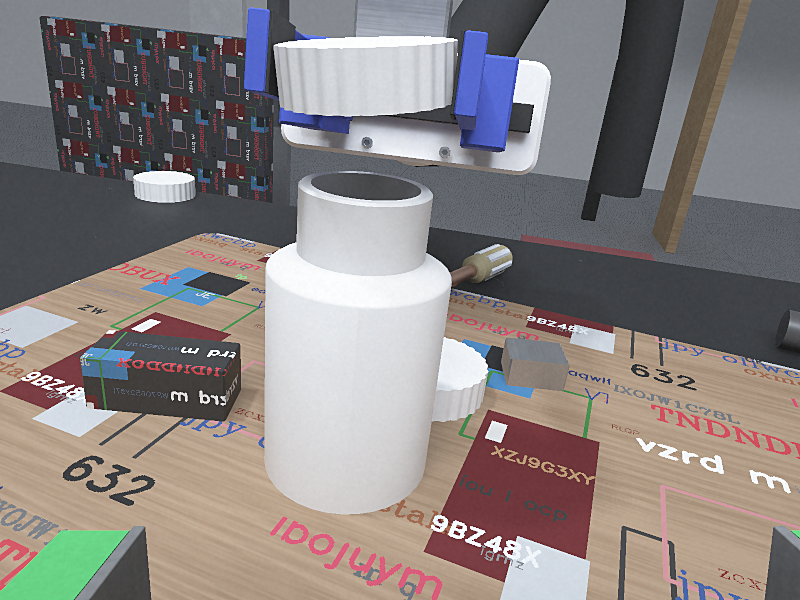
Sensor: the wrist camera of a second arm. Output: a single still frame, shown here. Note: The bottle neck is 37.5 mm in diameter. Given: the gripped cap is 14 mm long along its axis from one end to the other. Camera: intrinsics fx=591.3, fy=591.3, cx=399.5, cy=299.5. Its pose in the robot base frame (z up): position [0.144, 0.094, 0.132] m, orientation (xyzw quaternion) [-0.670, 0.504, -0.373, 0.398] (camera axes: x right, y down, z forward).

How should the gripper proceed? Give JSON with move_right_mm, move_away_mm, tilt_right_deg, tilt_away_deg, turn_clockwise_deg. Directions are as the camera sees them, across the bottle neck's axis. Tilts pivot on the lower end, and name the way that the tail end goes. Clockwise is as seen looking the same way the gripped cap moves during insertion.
{"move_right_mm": 1.1, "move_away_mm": 4.7, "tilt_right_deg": 7, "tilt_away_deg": 2, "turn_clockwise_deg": 0}
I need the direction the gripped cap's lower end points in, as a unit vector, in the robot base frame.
[0.07, -0.11, -0.99]
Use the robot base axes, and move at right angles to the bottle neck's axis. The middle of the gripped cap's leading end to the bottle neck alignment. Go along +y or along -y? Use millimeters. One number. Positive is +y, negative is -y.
0.1
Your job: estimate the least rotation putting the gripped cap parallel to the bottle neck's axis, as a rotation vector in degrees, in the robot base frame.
[6, 4, 0]
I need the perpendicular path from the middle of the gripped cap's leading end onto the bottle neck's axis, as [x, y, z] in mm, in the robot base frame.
[4.8, 0.1, 0.0]
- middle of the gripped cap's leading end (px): [368, 101]
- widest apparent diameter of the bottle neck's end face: 129 px
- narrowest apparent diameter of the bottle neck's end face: 30 px
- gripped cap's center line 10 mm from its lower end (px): [366, 58]
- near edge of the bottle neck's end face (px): [365, 202]
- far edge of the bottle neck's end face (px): [367, 172]
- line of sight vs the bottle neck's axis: 76.7 degrees
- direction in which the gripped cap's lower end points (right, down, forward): [0.02, 0.89, 0.45]
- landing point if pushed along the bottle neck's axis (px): [362, 189]
